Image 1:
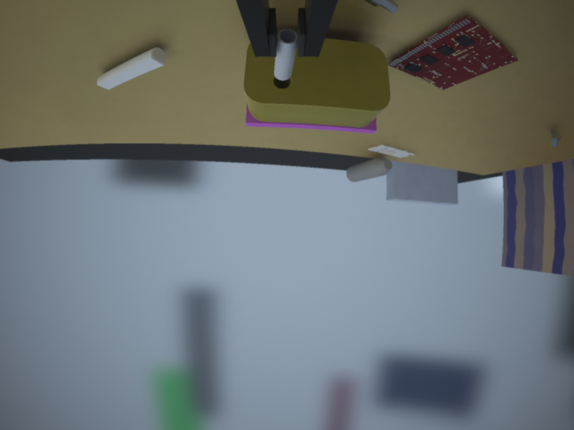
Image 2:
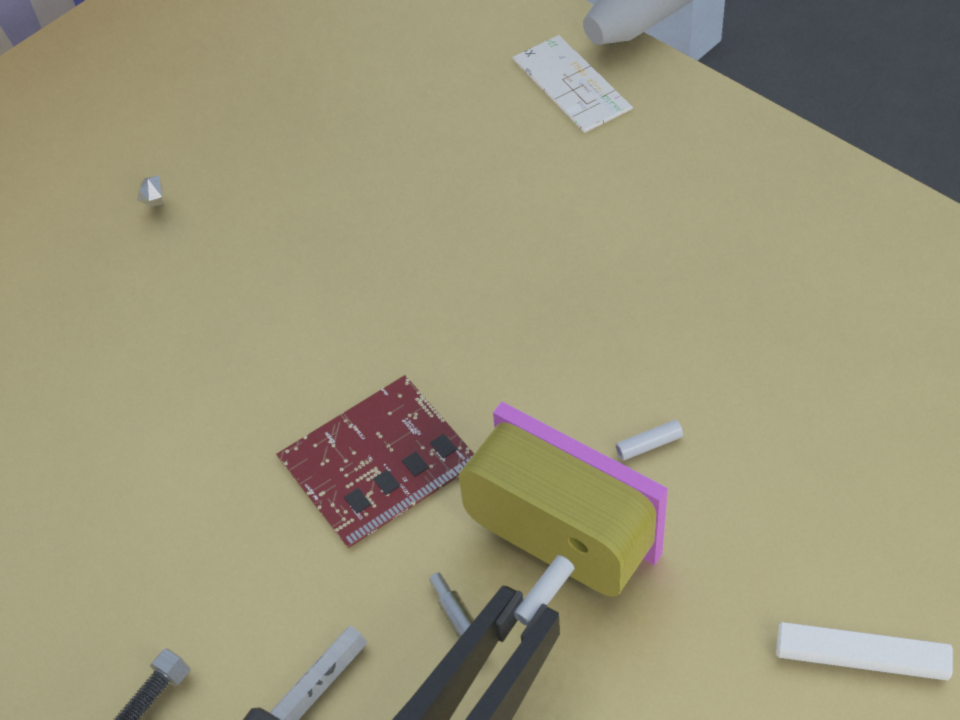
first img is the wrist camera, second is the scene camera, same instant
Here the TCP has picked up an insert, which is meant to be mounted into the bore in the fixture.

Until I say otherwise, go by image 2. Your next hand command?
Swing the insert's tail end 3° closer to the camera, pivoting on its tip. Move the insert 0.6 mm farther from the camera. Then guide it straight in.
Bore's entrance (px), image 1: (282, 80)
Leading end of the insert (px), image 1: (282, 73)
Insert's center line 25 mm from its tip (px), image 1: (287, 39)
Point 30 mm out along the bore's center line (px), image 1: (284, 44)
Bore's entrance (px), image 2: (578, 545)
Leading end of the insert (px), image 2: (565, 562)
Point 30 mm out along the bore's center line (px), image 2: (532, 609)
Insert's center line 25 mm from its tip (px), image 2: (524, 615)
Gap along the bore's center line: 8.5 mm
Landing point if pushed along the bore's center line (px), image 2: (578, 545)
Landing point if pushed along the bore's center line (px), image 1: (282, 82)
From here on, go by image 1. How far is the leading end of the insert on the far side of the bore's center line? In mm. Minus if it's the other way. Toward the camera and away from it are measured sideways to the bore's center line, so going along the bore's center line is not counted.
-0.7
